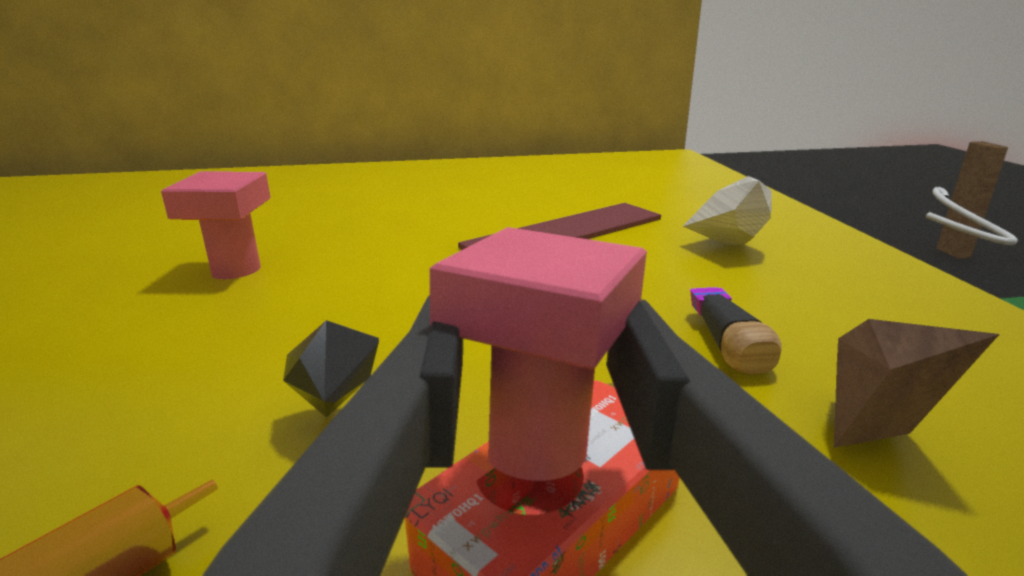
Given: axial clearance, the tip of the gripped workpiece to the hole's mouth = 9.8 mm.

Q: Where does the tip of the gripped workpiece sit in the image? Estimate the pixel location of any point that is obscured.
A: (534, 446)
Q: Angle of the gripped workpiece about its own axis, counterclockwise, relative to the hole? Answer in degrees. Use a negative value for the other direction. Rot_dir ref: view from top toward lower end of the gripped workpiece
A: +19
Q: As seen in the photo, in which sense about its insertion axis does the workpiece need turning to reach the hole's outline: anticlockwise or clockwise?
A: clockwise
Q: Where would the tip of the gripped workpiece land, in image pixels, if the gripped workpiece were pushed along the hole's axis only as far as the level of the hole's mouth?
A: (533, 475)
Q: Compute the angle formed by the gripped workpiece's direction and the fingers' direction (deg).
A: 90°
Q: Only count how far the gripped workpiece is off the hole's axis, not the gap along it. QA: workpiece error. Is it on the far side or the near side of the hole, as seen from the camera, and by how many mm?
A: Near side, 0.9 mm
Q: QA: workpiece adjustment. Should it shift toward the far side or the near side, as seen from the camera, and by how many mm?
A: Far side, 0.9 mm
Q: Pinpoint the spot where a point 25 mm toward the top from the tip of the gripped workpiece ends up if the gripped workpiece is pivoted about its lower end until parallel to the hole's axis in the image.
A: (535, 363)
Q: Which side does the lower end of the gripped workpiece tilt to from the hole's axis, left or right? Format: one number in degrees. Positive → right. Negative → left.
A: -2
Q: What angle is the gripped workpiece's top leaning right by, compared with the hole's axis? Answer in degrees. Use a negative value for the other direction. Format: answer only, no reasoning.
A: +2
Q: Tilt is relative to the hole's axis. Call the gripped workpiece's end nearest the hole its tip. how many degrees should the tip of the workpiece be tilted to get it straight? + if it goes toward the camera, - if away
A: -5°
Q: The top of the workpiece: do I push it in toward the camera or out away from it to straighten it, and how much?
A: In toward the camera, 5 degrees
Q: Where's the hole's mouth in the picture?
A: (529, 473)
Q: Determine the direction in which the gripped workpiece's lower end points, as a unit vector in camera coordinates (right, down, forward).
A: [-0.04, 0.94, 0.35]
